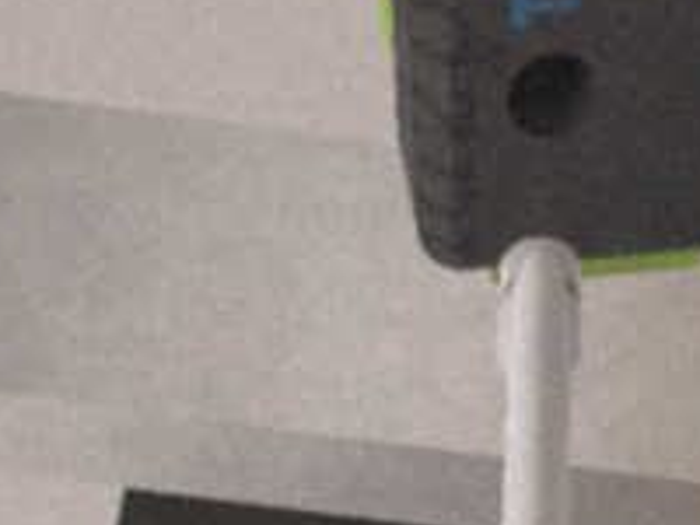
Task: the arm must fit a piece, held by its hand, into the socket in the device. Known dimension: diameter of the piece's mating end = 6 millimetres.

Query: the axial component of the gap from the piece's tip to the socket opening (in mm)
7.5
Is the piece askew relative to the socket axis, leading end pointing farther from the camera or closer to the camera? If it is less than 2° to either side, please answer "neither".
Farther
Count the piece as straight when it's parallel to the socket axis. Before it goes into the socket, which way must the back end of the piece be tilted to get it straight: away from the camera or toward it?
The back end must be tilted 2.5° away from the camera.
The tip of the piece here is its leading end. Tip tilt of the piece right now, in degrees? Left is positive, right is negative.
-9.7°
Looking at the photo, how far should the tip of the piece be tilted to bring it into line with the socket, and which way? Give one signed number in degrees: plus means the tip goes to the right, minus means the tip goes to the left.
-9.7°
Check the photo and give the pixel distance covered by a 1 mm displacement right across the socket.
13.8
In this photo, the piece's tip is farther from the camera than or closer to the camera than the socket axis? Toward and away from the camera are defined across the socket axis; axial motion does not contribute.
Farther
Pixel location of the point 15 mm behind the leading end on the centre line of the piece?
(538, 402)
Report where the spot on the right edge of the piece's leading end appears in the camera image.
(579, 261)
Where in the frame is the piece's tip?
(540, 269)
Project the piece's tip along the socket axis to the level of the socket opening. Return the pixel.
(524, 210)
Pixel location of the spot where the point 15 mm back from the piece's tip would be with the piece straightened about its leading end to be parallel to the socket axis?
(575, 401)
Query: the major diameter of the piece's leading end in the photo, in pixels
80
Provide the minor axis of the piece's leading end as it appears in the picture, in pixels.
67
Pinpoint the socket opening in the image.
(553, 96)
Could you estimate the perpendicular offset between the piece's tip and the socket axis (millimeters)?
9.6
